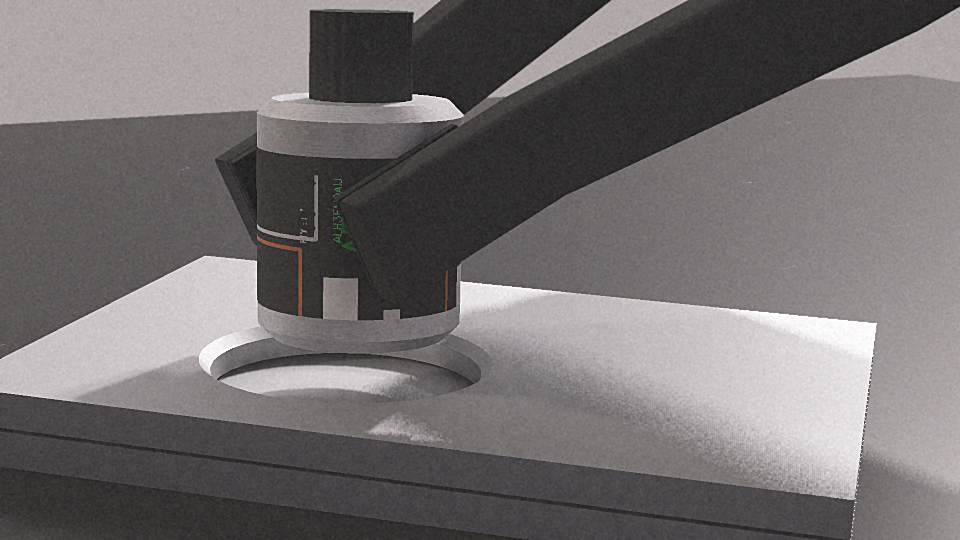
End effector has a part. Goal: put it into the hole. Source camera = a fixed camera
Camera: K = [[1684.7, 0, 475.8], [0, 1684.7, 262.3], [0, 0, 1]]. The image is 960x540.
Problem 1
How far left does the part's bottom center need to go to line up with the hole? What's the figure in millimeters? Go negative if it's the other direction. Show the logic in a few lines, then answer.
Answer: Bottom at (358, 333), hole at (346, 358)
Gap along the axis ≈ 3.4 mm
Pushed straight in, it lands at (358, 356)
Its miss has a component of 11.6 px right
Scale that way ≈ 7.09 px/mm
Offset = 11.6 / 7.09 = 1.6 mm
=> +1.6

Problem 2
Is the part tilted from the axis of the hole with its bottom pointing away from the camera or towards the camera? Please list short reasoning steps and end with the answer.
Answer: If it were straight, the part would be seen about 74° from end-on
It's seen about 77° from end-on
Its upper end leans 77 - 74 = 3° away from the camera, so its bottom points towards the camera
=> towards

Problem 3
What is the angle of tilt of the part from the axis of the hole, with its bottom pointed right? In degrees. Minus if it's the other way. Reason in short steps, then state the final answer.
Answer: Bottom at (358, 333)
30 mm back along its center line: (360, 121)
If it were straight, that would be at (364, 122)
The difference has a component of 3.4 px left
At about 7.28 px/mm, that's 3.4 / 7.28 = 0.5 mm
Its upper end leans asin(0.5 / 30) = 1° that way, so its bottom points right
=> +1

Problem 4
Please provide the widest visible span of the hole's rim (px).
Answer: 271

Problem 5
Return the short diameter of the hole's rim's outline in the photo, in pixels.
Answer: 77

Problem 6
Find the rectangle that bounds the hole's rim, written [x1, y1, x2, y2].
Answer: [210, 322, 480, 399]

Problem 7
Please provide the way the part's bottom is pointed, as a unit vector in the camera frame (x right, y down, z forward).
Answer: [-0.02, 0.98, 0.17]

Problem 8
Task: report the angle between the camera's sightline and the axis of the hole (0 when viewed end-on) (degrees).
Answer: 74
